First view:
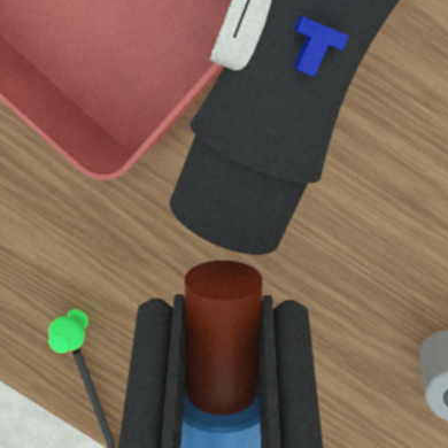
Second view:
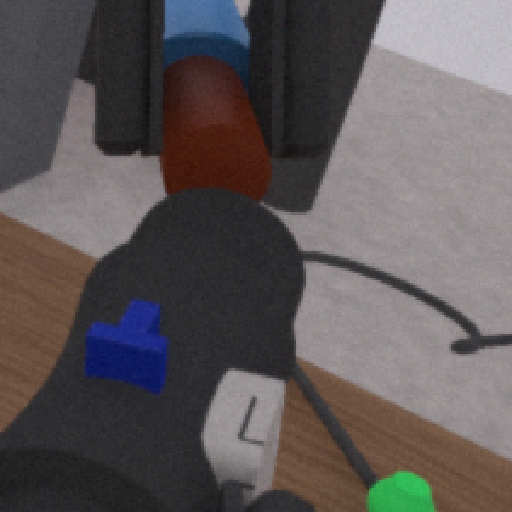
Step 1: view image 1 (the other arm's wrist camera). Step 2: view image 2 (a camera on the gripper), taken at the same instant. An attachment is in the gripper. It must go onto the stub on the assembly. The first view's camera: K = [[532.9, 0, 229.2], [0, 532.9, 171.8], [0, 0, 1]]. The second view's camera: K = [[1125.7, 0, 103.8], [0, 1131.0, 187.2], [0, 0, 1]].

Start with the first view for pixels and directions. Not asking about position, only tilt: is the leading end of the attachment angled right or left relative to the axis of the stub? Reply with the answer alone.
Left
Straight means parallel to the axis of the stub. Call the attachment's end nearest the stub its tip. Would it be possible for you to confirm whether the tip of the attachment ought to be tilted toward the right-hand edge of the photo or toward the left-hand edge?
It ought to be tilted toward the right-hand edge.
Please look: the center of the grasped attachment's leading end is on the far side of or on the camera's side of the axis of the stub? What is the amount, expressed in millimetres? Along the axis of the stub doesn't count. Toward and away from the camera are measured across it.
Far side, 9.1 mm
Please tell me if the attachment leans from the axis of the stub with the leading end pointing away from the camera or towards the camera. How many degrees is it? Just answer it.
Towards, 0.4°
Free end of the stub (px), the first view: [223, 278]
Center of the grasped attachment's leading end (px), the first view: [224, 222]
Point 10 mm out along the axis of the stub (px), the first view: [224, 224]
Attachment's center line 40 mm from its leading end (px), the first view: [317, 5]
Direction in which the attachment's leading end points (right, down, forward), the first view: [-0.37, 0.88, 0.30]
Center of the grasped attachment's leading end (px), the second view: [217, 266]
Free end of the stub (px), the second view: [217, 174]
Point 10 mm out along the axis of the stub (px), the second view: [227, 214]
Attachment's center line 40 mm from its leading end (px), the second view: [107, 489]
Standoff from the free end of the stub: 6.2 mm
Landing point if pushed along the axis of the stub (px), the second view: [211, 240]
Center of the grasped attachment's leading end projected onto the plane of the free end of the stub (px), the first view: [223, 253]
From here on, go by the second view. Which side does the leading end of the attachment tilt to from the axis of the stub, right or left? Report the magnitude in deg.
Right, 20.0°
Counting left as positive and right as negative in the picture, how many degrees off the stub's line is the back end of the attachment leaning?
20.0°
